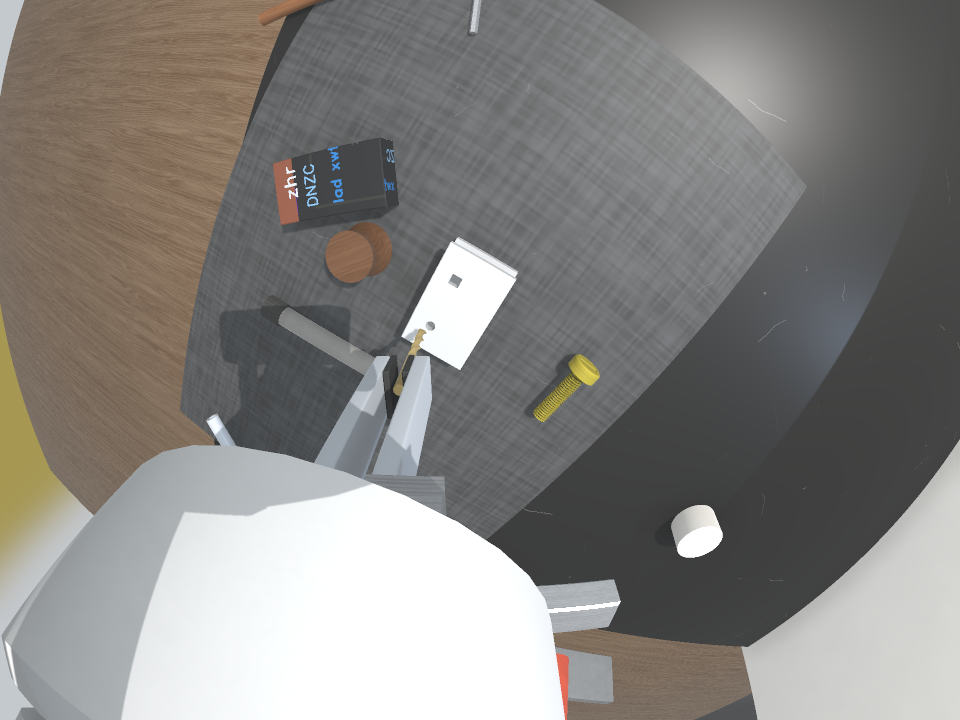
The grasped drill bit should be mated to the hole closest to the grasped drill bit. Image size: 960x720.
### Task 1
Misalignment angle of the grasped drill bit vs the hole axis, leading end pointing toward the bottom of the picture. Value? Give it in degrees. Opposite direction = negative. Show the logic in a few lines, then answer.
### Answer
Leading end at (422, 331)
50 mm back along its center line: (407, 369)
If it were straight, that would be at (390, 374)
The difference has a component of 5.1 px toward the top of the picture
At about 2.21 px/mm, that's 5.1 / 2.21 = 2.3 mm
Its tail end leans asin(2.3 / 50) = 3° that way, so its leading end points toward the bottom of the picture
Final answer: 3
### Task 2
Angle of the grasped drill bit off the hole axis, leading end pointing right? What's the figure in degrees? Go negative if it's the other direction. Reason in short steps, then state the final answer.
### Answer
Leading end at (422, 331)
50 mm back along its center line: (407, 369)
If it were straight, that would be at (390, 374)
The difference has a component of 17.0 px right
At about 2.31 px/mm, that's 17.0 / 2.31 = 7.4 mm
Its tail end leans asin(7.4 / 50) = 9° that way, so its leading end points left
Final answer: -9
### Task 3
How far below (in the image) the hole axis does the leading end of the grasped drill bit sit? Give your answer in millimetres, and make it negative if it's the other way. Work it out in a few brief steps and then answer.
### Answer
Leading end at (422, 331), hole at (430, 326)
Gap along the axis ≈ 8.4 mm
Pushed straight in, it lands at (426, 325)
Its miss has a component of 0.2 px toward the top of the picture
Scale that way ≈ 1.74 px/mm
Offset = 0.2 / 1.74 = 0.1 mm
Final answer: -0.1
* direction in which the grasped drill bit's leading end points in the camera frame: [0.00, -0.39, 0.92]
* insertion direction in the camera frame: [0.15, -0.43, 0.89]
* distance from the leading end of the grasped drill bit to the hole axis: 2.0 mm
